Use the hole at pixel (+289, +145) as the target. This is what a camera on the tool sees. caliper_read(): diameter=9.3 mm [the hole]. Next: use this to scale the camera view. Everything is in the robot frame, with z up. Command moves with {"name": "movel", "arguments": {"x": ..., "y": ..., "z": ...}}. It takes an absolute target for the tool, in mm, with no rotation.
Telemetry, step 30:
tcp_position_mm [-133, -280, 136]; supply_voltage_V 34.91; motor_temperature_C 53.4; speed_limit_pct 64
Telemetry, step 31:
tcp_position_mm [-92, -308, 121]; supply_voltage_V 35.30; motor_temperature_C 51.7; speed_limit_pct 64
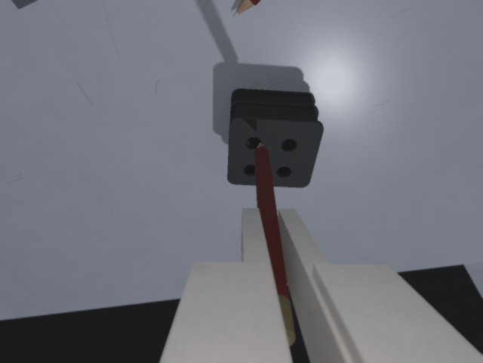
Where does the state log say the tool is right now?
[-92, -308, 121]
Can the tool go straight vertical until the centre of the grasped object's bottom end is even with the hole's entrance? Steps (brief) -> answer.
Now at [-92, -308, 121]
Move by [0, 0, -8]
x: -92 + 0 = -92
y: -308 + 0 = -308
z: 121 - 8 = 113
=> {"name": "movel", "arguments": {"x": -92, "y": -308, "z": 113}}
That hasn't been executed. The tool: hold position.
{"name": "movel", "arguments": {"x": -92, "y": -308, "z": 121}}
